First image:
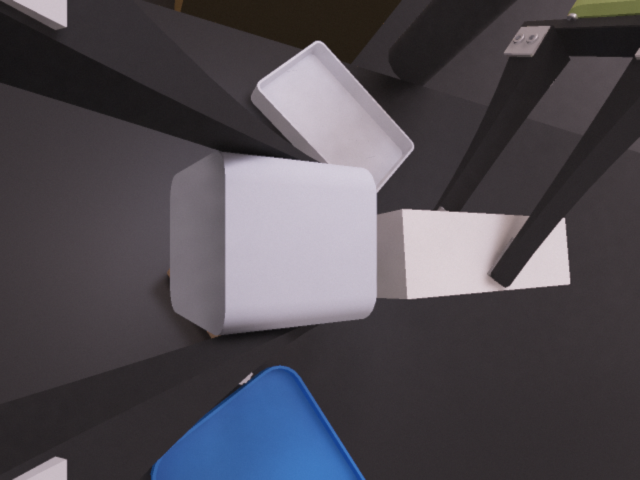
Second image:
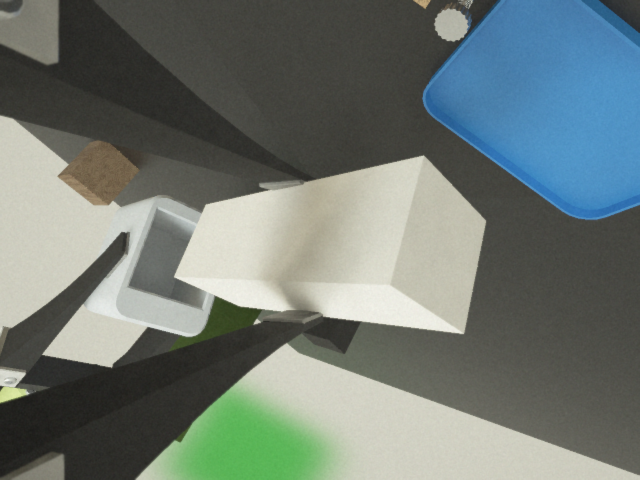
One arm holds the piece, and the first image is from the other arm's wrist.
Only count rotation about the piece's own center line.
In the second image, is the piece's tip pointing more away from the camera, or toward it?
Away

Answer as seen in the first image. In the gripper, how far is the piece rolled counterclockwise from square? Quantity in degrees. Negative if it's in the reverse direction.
+26.2

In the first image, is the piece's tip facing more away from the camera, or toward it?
Toward

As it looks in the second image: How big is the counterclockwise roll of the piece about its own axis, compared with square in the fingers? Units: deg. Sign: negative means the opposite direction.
-26.2

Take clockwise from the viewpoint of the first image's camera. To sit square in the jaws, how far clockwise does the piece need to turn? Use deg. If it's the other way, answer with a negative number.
+26.2

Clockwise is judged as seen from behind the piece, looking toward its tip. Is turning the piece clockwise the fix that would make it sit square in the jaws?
No
